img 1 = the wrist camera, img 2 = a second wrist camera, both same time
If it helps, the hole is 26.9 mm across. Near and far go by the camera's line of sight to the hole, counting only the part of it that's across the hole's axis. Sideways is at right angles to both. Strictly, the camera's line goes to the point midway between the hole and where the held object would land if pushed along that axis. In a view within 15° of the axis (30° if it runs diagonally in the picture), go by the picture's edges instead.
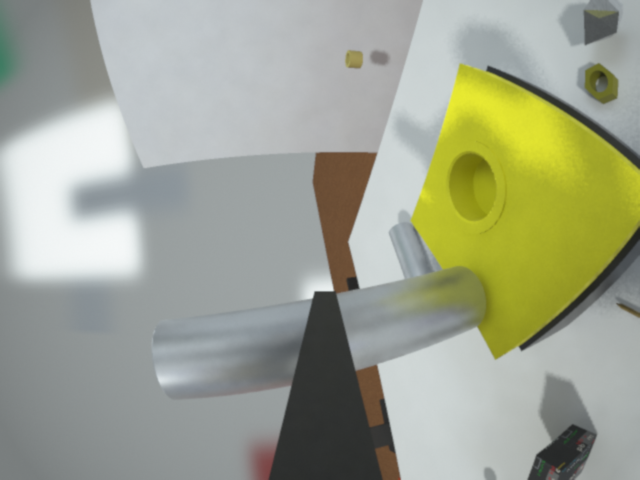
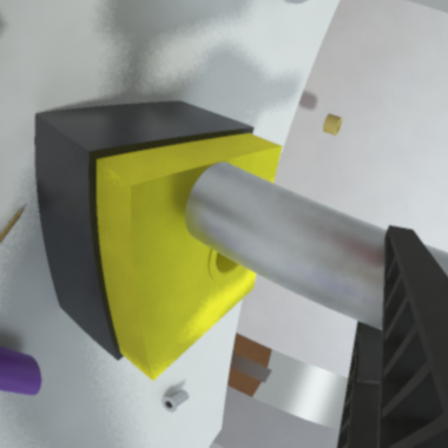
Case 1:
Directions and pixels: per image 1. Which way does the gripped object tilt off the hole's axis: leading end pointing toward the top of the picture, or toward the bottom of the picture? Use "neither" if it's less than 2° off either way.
neither

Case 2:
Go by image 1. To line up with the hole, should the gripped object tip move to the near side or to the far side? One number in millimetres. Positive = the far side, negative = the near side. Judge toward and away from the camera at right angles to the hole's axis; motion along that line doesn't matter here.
-10.1

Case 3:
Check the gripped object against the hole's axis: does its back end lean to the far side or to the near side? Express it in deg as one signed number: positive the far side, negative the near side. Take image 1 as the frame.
0.0
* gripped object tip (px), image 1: (462, 298)
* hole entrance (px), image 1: (469, 187)
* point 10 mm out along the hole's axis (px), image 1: (451, 188)
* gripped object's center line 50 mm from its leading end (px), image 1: (347, 331)
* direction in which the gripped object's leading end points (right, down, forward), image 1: [0.96, -0.14, 0.24]
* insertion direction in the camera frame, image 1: [0.96, -0.14, 0.24]
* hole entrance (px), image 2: (235, 246)
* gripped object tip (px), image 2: (213, 201)
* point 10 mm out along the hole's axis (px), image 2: (254, 256)
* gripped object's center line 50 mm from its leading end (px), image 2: (357, 269)
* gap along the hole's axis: 6.1 mm
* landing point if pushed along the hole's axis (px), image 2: (199, 194)
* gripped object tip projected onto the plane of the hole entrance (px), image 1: (473, 294)

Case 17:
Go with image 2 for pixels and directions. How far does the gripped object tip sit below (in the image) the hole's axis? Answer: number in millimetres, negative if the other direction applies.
-10.7

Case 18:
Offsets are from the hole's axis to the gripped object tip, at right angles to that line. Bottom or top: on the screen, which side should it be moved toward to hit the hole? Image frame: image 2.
bottom
